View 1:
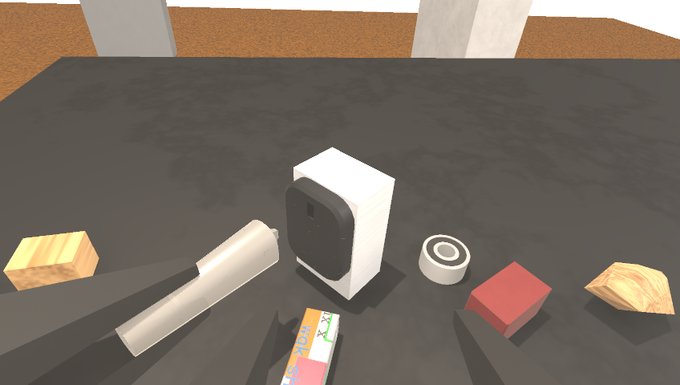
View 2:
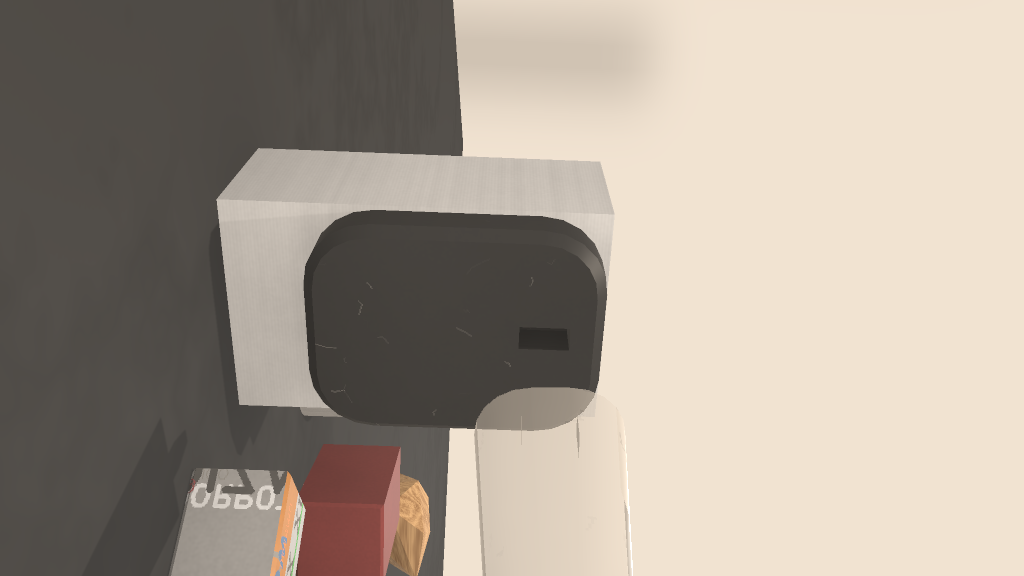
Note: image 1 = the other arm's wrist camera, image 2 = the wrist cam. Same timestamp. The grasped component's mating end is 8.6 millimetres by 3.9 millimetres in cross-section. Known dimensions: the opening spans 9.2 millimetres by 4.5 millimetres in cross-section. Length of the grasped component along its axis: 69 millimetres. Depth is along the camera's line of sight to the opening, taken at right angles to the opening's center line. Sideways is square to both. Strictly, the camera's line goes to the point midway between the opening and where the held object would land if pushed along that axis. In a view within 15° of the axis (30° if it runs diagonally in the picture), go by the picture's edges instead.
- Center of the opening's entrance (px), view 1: [310, 211]
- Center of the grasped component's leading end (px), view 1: [276, 233]
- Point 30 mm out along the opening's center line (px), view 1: [261, 242]
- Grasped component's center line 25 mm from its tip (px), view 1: [231, 264]
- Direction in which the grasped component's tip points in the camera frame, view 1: [0.61, -0.45, 0.65]
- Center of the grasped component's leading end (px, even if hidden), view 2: [547, 405]
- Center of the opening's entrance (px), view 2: [544, 338]
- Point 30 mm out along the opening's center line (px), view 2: [550, 437]
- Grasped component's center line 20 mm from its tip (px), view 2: [553, 492]
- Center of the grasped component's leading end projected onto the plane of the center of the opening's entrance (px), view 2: [543, 339]
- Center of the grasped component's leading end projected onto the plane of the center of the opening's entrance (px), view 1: [310, 211]
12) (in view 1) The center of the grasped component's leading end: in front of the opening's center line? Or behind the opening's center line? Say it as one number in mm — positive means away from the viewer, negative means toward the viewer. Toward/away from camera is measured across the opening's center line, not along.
0.1
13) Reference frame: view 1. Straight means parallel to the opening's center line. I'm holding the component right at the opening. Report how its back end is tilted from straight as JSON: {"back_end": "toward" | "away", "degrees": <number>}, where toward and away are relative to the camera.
{"back_end": "toward", "degrees": 2}
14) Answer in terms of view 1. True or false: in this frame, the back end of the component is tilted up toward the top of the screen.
False
